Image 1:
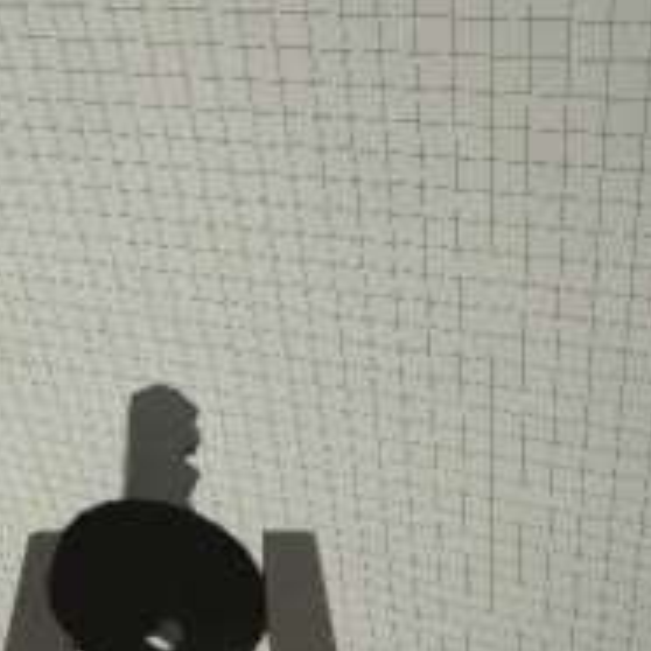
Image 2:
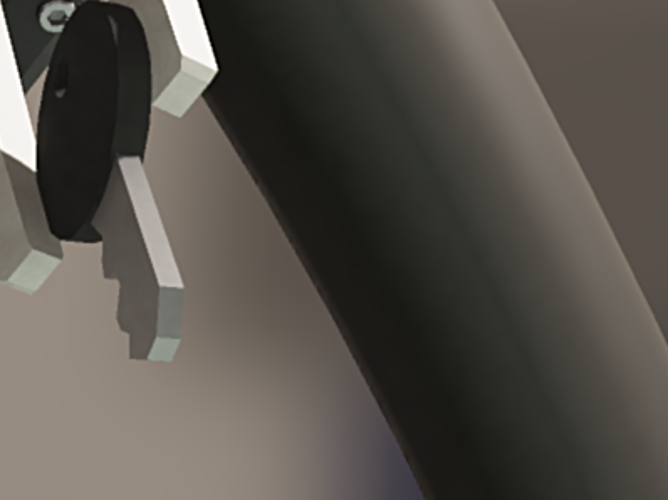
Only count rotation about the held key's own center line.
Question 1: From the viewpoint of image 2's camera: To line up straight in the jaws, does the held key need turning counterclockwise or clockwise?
clockwise
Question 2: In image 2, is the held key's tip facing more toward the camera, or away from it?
toward
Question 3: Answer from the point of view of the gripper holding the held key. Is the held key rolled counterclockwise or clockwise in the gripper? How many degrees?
clockwise, 18 degrees
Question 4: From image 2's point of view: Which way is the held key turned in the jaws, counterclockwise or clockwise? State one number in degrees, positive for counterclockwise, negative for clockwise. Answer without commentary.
18
